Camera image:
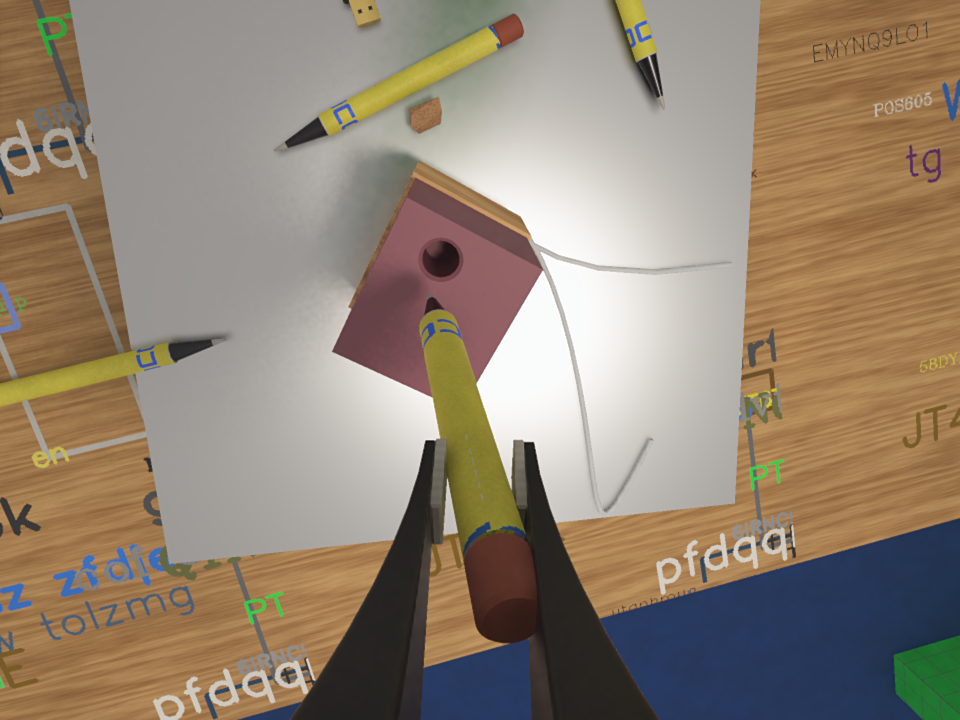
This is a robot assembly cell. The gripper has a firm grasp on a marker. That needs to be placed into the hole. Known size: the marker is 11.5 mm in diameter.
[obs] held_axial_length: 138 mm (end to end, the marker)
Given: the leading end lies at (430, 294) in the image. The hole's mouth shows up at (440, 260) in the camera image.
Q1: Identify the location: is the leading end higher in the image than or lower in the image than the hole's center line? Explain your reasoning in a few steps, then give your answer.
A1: Leading end at (430, 294), hole at (440, 260)
Gap along the axis ≈ 11.9 mm
Pushed straight in, it lands at (431, 284)
Its miss has a component of 24.5 px down in the image
Scale that way ≈ 2.77 px/mm
Offset = 24.5 / 2.77 = 8.8 mm
=> Lower
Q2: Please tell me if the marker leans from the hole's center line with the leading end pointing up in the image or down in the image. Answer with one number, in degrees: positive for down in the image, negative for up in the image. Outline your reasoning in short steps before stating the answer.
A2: Leading end at (430, 294)
50 mm back along its center line: (446, 360)
If it were straight, that would be at (424, 349)
The difference has a component of 12.5 px down in the image
At about 3.46 px/mm, that's 12.5 / 3.46 = 3.6 mm
Its back end leans asin(3.6 / 50) = 4° that way, so its leading end points up in the image
=> -4
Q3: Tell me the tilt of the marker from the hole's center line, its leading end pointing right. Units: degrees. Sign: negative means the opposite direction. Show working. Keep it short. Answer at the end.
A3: Leading end at (430, 294)
50 mm back along its center line: (446, 360)
If it were straight, that would be at (424, 349)
The difference has a component of 22.3 px right
At about 3.75 px/mm, that's 22.3 / 3.75 = 5.9 mm
Its back end leans asin(5.9 / 50) = 7° that way, so its leading end points left
=> -7
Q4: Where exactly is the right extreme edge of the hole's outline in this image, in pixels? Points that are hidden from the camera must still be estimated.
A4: (459, 259)
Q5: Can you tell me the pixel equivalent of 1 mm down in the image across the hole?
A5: 2.8
